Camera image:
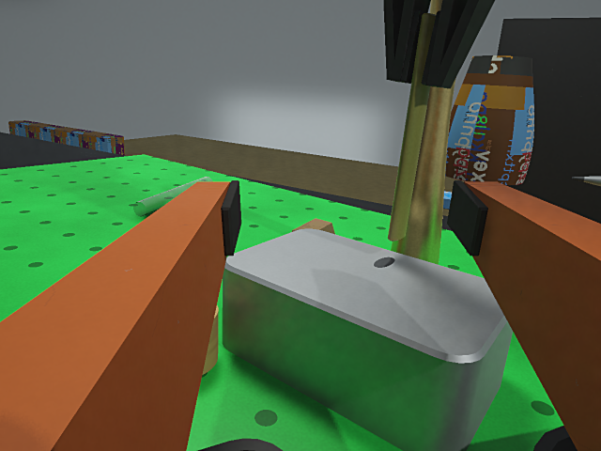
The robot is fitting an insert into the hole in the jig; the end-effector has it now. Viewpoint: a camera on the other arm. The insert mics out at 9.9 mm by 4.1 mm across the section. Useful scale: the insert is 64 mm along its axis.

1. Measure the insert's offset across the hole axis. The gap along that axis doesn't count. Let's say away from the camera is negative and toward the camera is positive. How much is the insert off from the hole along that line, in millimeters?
-6.4 mm
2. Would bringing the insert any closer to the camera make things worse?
No
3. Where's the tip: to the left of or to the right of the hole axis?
Right
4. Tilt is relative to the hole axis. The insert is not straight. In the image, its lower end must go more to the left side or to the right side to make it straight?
right
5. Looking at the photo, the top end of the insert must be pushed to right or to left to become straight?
left
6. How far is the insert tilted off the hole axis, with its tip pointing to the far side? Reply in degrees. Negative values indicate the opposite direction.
0.6
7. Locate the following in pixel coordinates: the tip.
(396, 237)
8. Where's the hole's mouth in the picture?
(384, 262)
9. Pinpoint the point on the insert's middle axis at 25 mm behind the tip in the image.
(409, 159)
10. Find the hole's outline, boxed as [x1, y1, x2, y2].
[373, 257, 394, 267]
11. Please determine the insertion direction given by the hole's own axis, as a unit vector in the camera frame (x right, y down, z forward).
[-0.05, 0.95, 0.30]
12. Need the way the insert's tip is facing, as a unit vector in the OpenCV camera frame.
[-0.08, 0.95, 0.31]
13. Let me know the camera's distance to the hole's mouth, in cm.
14.0 cm
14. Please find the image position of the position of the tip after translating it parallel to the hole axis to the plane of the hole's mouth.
(394, 256)
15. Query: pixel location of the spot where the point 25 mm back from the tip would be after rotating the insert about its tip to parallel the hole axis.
(406, 159)
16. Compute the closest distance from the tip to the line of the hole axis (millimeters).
7.0
